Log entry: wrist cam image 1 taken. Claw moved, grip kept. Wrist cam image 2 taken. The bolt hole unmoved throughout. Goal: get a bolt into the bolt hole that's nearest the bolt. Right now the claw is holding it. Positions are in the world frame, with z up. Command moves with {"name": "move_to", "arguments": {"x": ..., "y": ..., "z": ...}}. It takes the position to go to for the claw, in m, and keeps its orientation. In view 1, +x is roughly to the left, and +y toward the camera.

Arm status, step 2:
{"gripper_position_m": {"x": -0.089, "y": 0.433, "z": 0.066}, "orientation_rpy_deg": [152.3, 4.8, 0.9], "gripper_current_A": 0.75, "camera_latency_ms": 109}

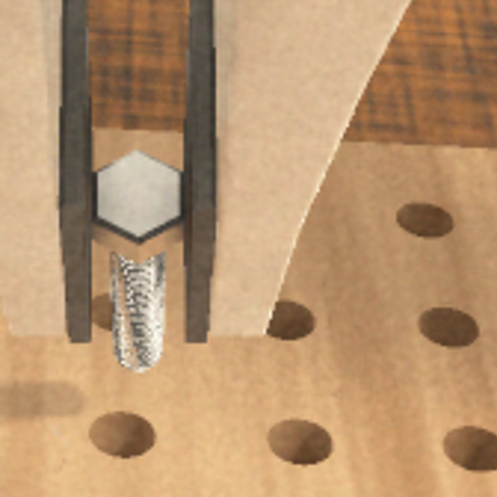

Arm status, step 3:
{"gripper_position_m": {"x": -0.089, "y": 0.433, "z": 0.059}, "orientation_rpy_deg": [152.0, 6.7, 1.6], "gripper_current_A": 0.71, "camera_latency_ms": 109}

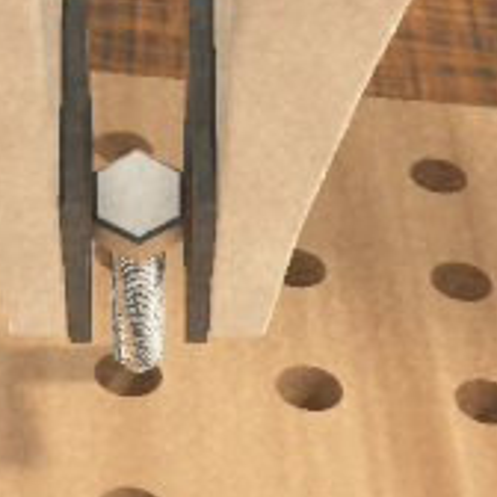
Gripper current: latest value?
0.71 A
